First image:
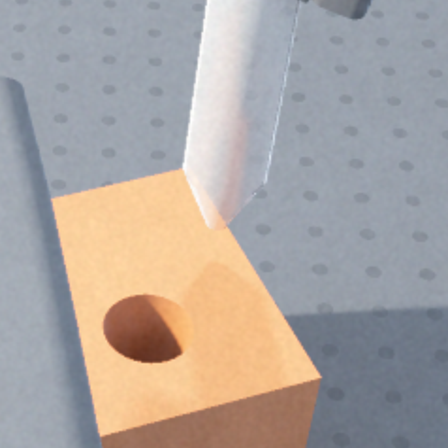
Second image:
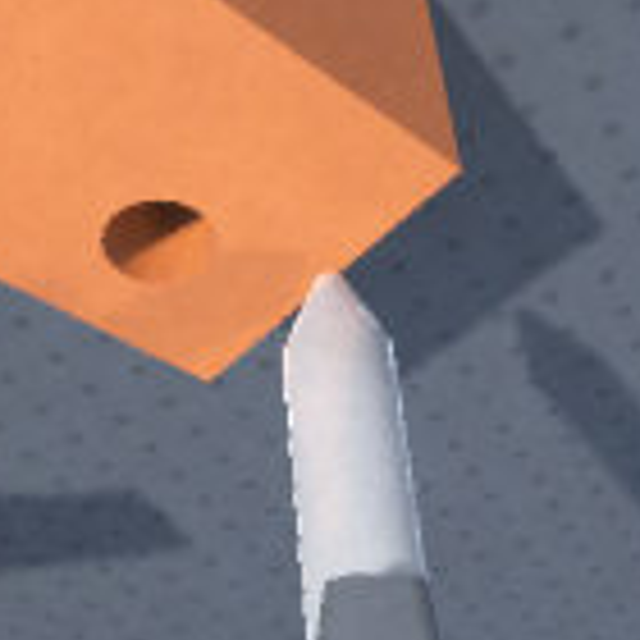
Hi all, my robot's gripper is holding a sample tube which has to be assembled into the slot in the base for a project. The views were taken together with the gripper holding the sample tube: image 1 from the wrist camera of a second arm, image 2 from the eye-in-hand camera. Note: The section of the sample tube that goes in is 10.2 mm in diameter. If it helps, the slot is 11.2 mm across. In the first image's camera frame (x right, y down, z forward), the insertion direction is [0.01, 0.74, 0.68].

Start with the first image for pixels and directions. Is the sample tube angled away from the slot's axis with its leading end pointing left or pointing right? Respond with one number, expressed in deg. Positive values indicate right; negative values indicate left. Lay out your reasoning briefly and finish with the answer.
Leading end at (216, 223)
30 mm back along its center line: (247, 36)
If it were straight, that would be at (243, 35)
The difference has a component of 4.8 px right
At about 8.92 px/mm, that's 4.8 / 8.92 = 0.5 mm
Its back end leans asin(0.5 / 30) = 1° that way, so its leading end points left
Answer: -1

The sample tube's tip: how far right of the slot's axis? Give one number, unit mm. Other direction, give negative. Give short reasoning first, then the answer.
Leading end at (216, 223), slot at (148, 328)
Gap along the axis ≈ 4.9 mm
Pushed straight in, it lands at (212, 250)
Its miss has a component of 54.2 px right
Scale that way ≈ 8.07 px/mm
Offset = 54.2 / 8.07 = 6.7 mm
Answer: 6.7

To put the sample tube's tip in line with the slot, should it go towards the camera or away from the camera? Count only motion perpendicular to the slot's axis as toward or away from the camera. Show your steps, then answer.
The first image: leading end at (216, 223), slot at (148, 328)
The second image: leading end at (329, 281), slot at (160, 243)
Let g be the gap along the axis, d the offset away from the first image's camera, and s the offset to the right in the first image
s ≈ 6.7 mm
In the first image it looks 14.1 mm out along the axis: 0.67 g + 0.75 d - 0.02 s = 14.1
In the second image it looks 3.4 mm out along the axis: 0.69 g - 0.3 d + 0.66 s = 3.4
Solving: g = 4.9 mm, d = 14.6 mm
Answer: towards
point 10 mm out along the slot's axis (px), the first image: (154, 271)
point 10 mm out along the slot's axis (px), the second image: (160, 319)
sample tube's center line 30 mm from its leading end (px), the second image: (359, 542)
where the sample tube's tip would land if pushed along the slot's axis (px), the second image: (325, 246)
